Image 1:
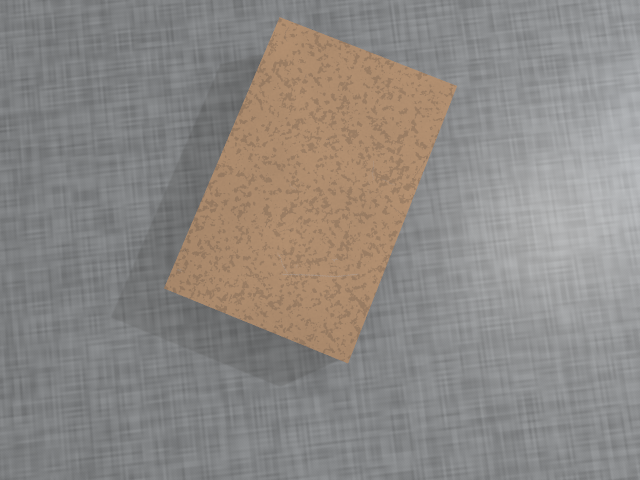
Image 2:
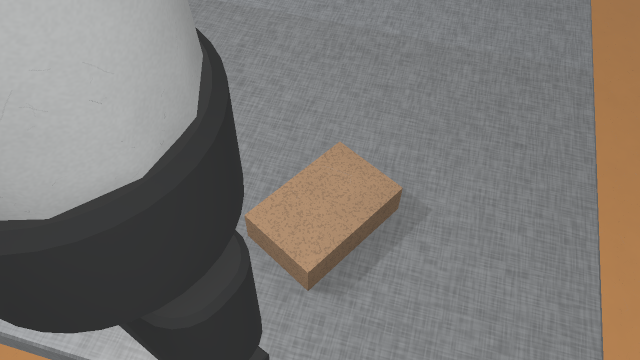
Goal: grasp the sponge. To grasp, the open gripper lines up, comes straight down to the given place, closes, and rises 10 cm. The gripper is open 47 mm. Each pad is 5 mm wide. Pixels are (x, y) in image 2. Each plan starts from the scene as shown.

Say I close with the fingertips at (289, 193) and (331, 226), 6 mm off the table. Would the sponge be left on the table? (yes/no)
yes

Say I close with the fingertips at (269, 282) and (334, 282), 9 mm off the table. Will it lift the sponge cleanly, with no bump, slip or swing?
No.

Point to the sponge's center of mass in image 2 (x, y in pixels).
(324, 211)
